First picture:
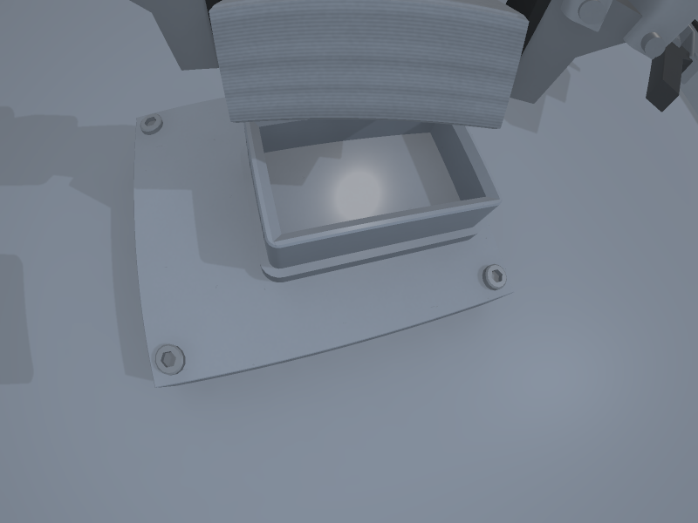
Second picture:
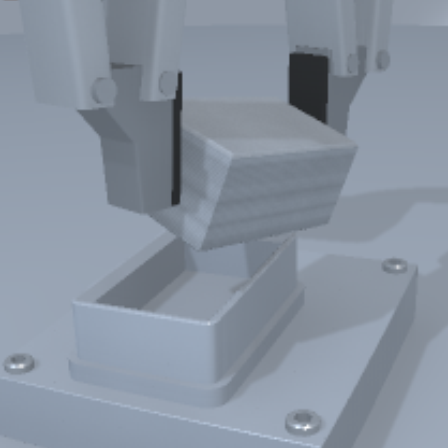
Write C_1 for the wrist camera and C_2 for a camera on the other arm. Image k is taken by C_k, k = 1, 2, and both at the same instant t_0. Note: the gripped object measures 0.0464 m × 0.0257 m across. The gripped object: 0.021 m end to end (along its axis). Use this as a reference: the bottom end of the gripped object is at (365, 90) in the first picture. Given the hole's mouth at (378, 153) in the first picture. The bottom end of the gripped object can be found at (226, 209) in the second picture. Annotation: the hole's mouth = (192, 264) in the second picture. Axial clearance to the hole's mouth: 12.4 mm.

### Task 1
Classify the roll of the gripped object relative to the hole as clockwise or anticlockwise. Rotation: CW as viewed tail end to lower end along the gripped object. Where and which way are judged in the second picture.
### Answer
Clockwise

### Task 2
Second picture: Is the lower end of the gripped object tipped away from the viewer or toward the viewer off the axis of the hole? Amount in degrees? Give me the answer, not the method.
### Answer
6° away

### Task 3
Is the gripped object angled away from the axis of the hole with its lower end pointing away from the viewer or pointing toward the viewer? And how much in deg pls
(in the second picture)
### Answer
6° away

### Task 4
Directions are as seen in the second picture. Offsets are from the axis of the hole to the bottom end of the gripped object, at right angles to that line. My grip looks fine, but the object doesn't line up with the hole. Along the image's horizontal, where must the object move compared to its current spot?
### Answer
To the left of it.

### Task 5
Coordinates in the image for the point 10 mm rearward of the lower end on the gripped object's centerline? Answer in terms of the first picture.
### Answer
(367, 42)

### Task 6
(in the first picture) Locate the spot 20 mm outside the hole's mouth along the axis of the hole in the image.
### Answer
(406, 88)

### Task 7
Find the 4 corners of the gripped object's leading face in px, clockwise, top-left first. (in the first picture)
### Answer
(265, 71), (462, 76), (494, 129), (236, 122)

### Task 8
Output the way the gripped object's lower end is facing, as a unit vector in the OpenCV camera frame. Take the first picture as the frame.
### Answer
[0.00, 0.61, 0.79]

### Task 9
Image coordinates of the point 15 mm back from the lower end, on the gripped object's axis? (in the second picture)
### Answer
(247, 147)

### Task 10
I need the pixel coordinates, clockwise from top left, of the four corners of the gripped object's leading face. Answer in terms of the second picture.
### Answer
(117, 193), (248, 176), (322, 225), (198, 252)

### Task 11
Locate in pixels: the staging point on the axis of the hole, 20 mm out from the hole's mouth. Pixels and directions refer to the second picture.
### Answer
(187, 177)

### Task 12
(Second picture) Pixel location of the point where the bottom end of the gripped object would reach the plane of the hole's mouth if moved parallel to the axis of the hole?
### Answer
(228, 262)

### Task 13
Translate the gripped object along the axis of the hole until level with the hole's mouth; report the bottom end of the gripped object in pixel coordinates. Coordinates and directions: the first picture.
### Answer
(354, 129)

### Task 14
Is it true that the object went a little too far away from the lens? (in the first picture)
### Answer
Yes
